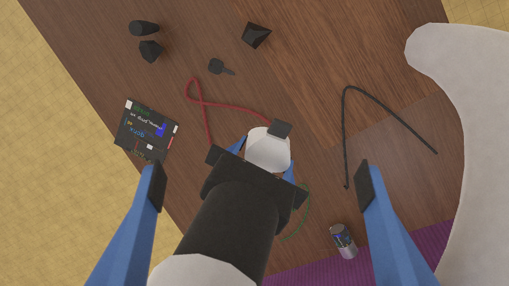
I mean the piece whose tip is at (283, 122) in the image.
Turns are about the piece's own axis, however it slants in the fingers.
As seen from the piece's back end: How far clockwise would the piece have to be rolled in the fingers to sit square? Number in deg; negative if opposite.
-12

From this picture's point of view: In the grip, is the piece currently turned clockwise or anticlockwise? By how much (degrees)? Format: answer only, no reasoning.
Anticlockwise, 12 degrees

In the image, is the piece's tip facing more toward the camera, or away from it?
Toward
